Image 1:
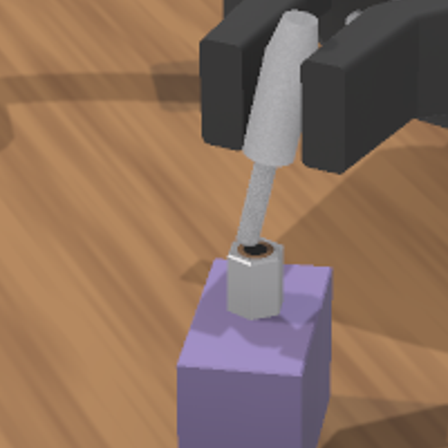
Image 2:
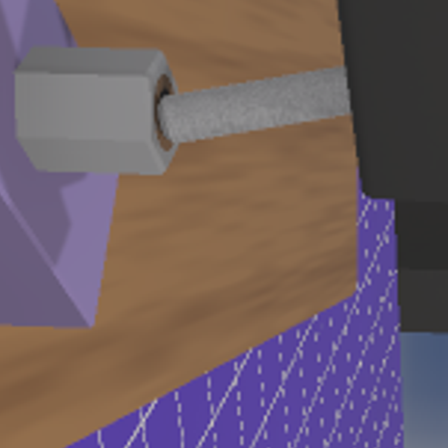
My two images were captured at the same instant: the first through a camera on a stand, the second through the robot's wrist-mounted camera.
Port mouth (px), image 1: x=255, y=249
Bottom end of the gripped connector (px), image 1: x=246, y=242
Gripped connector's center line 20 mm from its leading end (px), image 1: x=270, y=143
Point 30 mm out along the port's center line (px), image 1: x=255, y=96
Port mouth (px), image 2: x=165, y=112
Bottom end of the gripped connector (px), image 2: x=163, y=121
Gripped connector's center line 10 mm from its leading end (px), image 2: x=278, y=101
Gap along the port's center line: 0.0 cm
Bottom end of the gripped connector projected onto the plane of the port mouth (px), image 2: x=157, y=121
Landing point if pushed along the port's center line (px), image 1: x=246, y=244
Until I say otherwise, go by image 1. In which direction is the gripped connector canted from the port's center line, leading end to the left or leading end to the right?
Left
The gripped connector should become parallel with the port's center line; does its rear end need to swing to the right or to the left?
Left
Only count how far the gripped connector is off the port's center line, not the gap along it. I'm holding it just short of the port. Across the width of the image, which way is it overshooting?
To the left.
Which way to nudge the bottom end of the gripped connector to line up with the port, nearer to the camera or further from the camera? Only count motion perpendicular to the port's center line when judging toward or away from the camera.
Nearer
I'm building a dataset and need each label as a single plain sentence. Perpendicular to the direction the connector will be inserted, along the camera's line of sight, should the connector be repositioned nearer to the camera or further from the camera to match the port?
It should be repositioned nearer to the camera.
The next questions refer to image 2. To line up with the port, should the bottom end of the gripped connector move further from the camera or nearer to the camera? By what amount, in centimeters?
0.2 cm further
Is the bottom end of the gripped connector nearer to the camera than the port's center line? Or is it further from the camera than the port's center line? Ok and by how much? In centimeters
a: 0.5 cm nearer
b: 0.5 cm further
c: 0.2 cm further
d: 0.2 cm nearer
d
